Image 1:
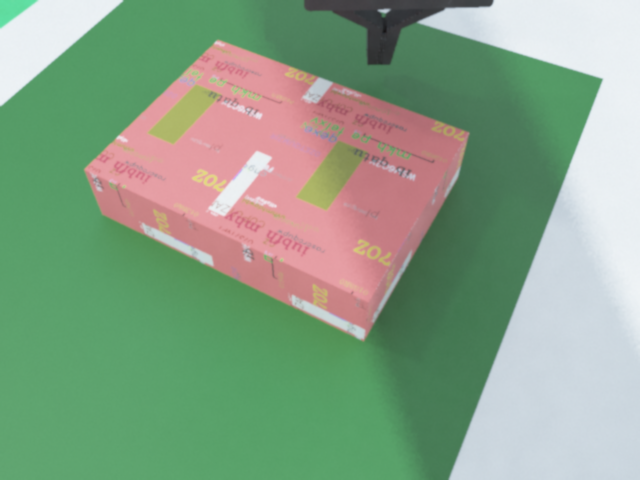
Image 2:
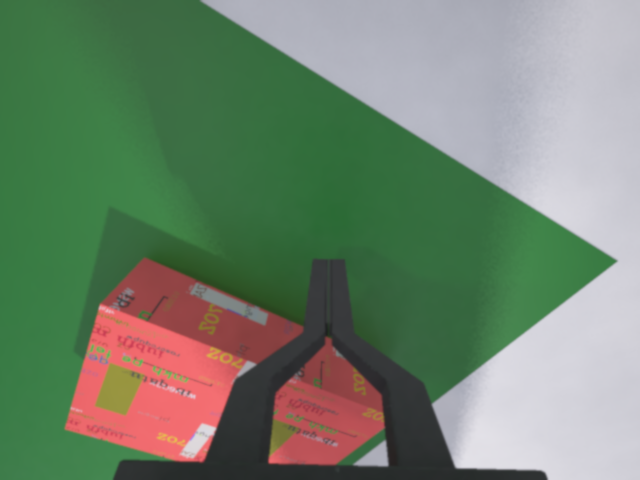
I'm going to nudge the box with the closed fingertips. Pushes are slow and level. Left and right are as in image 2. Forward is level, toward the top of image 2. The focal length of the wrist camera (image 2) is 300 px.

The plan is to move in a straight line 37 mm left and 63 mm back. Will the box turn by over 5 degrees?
No
